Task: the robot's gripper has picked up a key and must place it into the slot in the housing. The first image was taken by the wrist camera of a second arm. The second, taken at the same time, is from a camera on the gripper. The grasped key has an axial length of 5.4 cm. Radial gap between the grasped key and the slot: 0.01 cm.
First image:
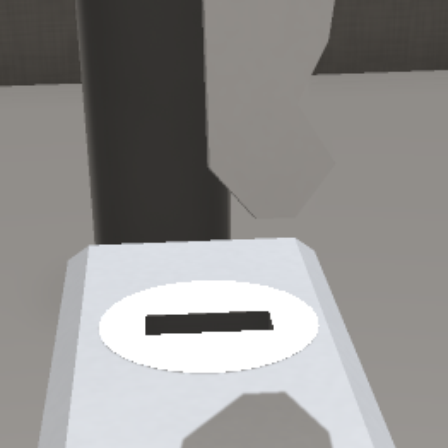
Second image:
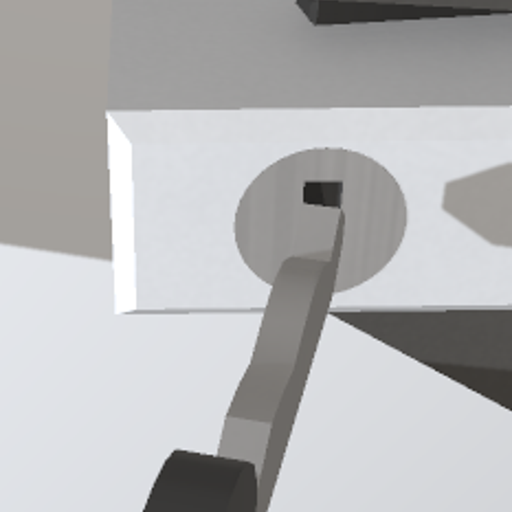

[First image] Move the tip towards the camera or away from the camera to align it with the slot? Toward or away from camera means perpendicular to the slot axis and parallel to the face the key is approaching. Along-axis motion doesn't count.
Towards
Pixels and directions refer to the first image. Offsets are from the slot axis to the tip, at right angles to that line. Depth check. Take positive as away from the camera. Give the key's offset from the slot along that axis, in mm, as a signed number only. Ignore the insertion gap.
+1
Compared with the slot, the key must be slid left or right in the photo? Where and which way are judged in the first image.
Left
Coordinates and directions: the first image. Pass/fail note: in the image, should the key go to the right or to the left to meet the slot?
To the left
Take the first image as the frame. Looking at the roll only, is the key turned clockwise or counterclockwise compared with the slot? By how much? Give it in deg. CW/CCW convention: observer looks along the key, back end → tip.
0°
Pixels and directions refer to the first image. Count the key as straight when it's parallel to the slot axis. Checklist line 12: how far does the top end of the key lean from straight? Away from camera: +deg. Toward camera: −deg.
15°
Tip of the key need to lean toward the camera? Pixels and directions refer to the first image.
No
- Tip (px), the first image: (273, 217)
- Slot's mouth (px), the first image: (208, 323)
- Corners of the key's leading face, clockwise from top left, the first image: (252, 216), (289, 215), (295, 217), (256, 219)
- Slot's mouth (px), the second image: (320, 224)
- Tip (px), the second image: (325, 226)
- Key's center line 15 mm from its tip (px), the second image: (285, 348)
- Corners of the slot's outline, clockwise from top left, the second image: (304, 181), (343, 180), (335, 266), (298, 266)
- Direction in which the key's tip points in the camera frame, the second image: [0.26, -0.65, 0.71]
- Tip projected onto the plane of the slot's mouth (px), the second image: (317, 179)
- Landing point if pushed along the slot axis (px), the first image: (272, 317)
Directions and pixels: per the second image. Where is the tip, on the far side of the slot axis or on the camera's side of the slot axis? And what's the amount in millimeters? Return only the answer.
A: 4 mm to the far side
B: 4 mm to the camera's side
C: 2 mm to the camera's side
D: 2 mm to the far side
B
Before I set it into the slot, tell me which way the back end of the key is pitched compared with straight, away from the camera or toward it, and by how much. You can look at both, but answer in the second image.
Toward the camera by 3°
